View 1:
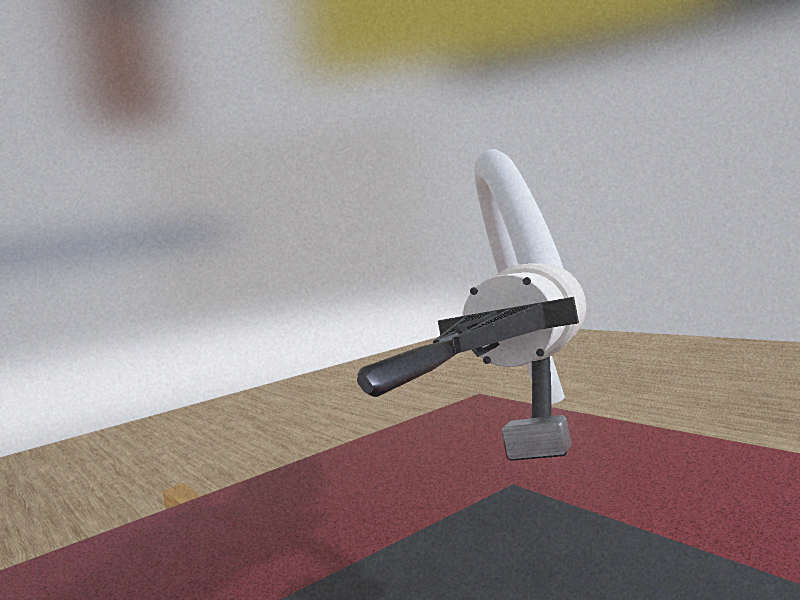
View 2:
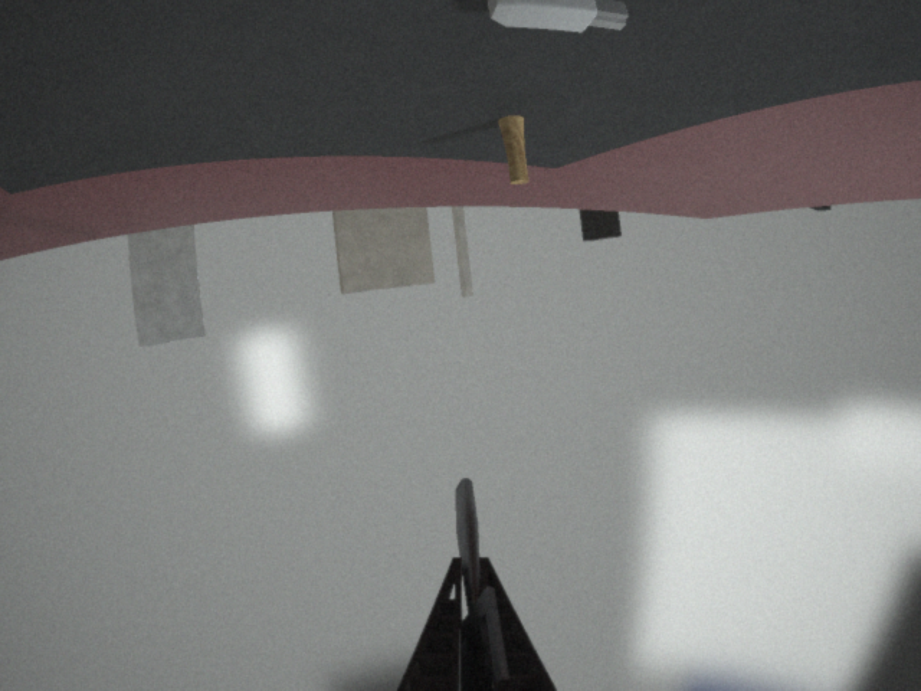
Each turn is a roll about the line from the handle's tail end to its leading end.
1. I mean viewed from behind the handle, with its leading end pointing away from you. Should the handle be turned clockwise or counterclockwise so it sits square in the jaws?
Counterclockwise
